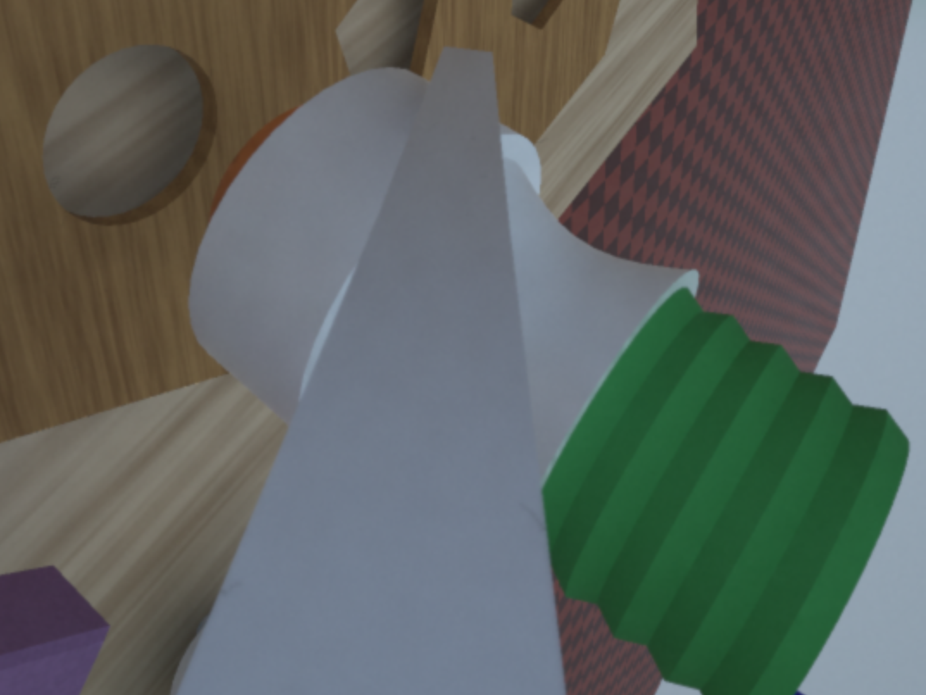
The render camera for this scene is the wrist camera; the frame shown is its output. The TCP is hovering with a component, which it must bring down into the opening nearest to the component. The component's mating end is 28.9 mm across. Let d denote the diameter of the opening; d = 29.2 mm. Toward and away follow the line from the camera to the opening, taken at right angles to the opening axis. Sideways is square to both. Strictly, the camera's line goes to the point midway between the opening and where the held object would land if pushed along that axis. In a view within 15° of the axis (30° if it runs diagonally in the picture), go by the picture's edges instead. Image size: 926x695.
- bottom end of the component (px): [285, 184]
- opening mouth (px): [137, 136]
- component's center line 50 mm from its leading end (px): [559, 381]
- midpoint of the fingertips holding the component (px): [444, 248]
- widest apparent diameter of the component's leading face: 189 px
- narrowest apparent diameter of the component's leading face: 103 px
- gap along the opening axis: 23.0 mm
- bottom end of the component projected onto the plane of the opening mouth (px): [190, 137]
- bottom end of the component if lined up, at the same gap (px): [234, 186]
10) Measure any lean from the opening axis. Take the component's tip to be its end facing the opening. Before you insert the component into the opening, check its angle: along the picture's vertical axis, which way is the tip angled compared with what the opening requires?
Up
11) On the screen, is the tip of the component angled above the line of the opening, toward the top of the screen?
Yes
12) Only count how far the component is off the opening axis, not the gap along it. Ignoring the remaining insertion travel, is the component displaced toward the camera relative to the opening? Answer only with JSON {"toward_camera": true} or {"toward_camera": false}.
{"toward_camera": false}
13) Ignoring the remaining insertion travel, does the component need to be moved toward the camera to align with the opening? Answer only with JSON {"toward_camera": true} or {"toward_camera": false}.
{"toward_camera": true}
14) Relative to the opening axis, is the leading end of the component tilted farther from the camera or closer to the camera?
closer
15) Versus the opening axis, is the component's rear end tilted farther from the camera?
yes
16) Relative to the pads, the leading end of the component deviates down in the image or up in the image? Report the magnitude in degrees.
up, 11 deg
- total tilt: 11 deg
